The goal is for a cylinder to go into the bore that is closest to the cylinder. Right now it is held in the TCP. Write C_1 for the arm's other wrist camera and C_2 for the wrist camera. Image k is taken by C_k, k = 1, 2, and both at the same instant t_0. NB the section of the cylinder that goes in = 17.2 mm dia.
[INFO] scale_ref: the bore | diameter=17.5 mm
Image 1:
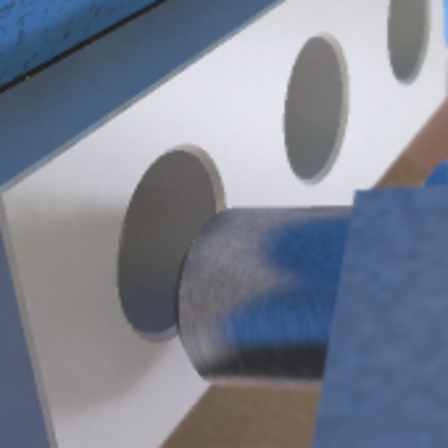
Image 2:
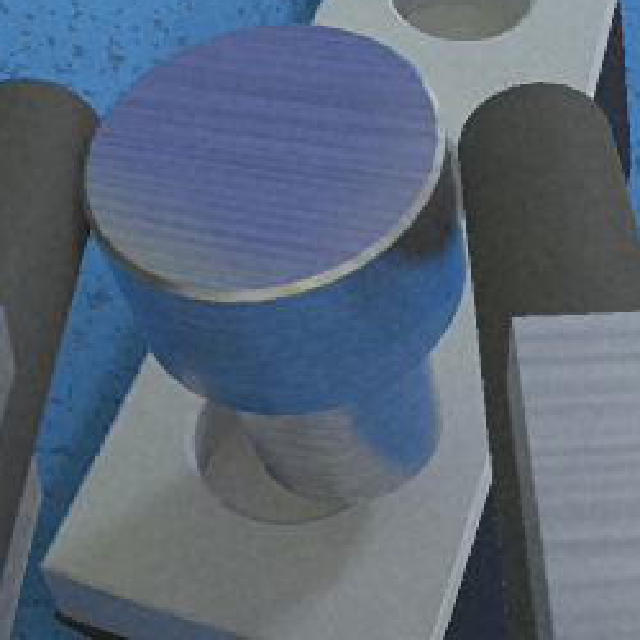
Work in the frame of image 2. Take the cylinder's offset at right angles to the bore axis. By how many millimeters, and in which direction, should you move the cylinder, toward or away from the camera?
1.5 mm away from the camera

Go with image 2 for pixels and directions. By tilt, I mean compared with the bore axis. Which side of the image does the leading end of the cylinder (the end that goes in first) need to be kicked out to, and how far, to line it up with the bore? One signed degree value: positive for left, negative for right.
9°

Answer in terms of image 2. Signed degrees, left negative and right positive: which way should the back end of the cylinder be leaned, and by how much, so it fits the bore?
+9°

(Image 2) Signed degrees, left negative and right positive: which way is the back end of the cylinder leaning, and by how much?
-9°

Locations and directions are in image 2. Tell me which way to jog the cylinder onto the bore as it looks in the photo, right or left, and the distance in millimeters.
Left, 5.8 millimeters

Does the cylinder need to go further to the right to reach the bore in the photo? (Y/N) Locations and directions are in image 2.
N
